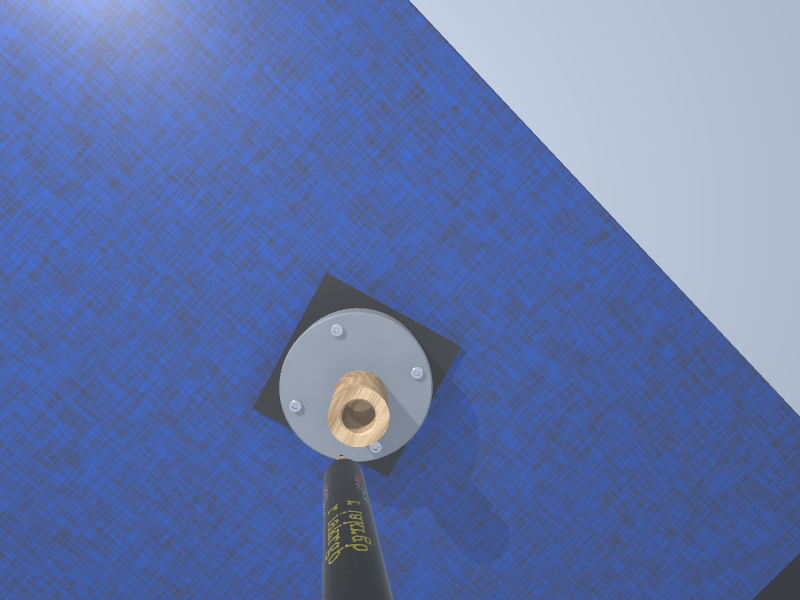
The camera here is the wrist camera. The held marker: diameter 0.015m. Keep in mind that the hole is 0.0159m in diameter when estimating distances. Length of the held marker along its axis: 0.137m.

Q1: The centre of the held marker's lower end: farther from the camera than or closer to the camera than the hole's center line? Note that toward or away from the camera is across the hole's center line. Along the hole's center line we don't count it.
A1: farther
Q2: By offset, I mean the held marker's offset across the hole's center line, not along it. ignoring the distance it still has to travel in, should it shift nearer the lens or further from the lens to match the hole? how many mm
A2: nearer the lens, 14.8 mm
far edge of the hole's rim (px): (356, 433)
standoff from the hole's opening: 10.3 mm
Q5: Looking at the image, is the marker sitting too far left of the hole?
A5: Yes
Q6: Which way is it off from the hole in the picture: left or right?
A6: Left
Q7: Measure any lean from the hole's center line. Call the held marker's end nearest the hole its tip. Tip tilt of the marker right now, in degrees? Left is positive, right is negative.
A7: +4.9°
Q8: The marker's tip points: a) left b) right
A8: a
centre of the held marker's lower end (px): (341, 456)
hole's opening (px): (358, 417)
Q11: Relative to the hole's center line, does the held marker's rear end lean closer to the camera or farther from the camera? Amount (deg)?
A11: 7.3° closer
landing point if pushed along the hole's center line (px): (342, 446)
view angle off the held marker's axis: 17.5°
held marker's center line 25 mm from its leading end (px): (343, 476)
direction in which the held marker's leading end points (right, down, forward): [-0.15, 0.03, 0.99]
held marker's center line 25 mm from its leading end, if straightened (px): (337, 484)
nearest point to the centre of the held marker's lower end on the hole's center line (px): (358, 425)
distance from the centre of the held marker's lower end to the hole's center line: 15.9 mm
